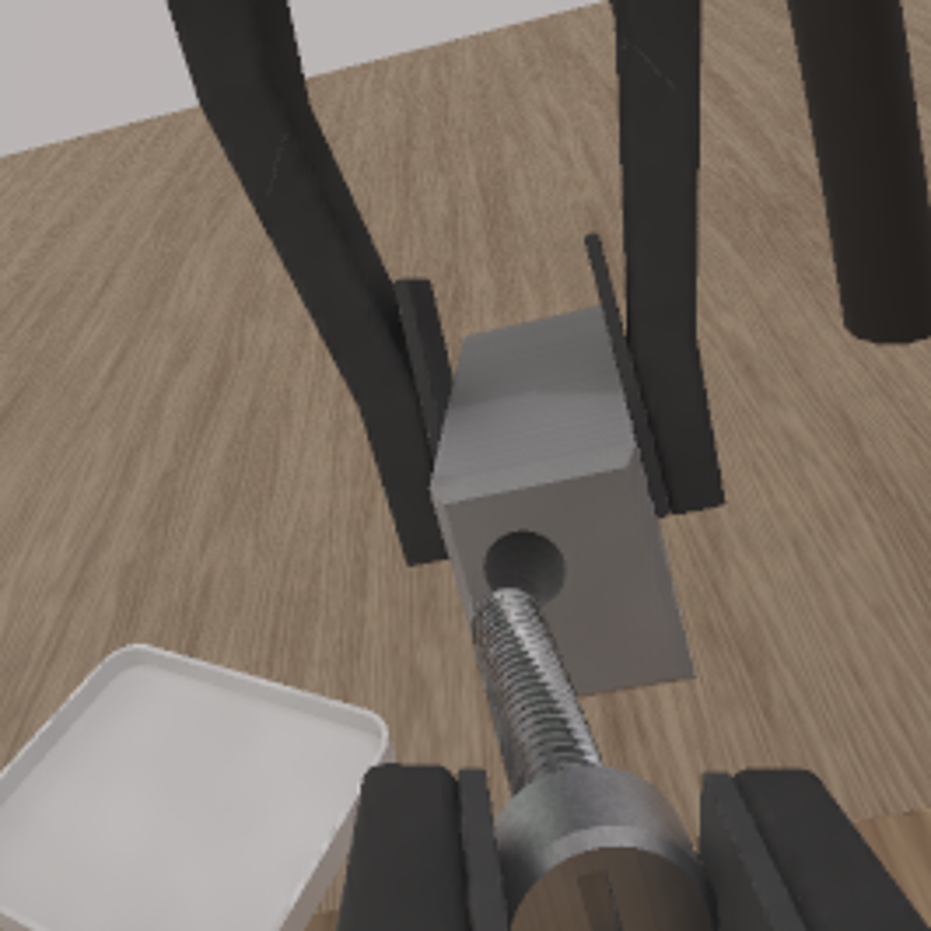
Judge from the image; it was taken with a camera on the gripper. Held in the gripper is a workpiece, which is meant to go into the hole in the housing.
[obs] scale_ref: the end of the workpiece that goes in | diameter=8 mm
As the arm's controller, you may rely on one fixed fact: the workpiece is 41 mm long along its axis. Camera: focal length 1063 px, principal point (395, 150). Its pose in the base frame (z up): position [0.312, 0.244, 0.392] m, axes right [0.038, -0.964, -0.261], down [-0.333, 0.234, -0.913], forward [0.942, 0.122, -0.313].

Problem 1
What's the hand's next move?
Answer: Tilt the workpiece's back end 11° left and 4° away from the camera, pivoting on its tip. Shift the workpiece 1.7 mm right. Then guide it straight in.

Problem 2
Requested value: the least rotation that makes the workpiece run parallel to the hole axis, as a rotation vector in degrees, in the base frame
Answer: [-3, -1, -11]

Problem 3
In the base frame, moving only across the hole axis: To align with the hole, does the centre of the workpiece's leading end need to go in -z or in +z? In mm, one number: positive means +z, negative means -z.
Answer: -0.7

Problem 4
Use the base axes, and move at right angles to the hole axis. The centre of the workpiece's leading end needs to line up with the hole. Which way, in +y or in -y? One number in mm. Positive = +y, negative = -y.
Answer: -1.5

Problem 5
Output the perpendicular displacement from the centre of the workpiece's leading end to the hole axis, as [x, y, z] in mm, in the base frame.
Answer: [-0.2, -1.5, -0.7]
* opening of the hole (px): (524, 569)
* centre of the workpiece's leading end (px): (507, 623)
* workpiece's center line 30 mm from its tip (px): (573, 828)
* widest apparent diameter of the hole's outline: 83 px
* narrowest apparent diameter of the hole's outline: 75 px
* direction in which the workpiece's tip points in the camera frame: [-0.06, -0.07, 1.00]
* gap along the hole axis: 11.4 mm
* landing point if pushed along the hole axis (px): (510, 566)
